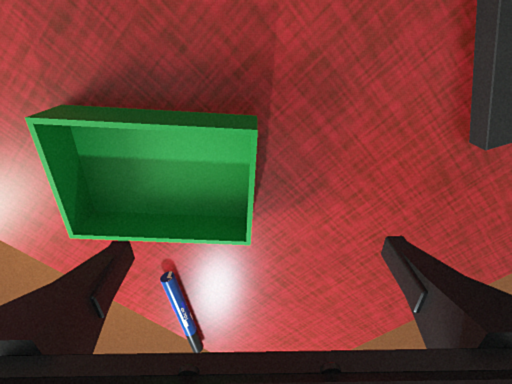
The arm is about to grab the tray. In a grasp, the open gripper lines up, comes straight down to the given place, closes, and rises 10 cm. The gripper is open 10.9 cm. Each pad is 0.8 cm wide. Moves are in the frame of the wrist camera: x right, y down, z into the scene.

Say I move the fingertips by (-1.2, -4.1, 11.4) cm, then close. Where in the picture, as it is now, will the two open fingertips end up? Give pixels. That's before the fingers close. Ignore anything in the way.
(179, 173) and (305, 171)

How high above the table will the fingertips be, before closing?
1.3 cm

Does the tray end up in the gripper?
Yes

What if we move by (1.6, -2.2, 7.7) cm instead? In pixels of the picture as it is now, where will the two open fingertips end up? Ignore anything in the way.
(203, 195) and (354, 193)

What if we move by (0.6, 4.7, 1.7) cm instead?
(159, 336) and (377, 333)
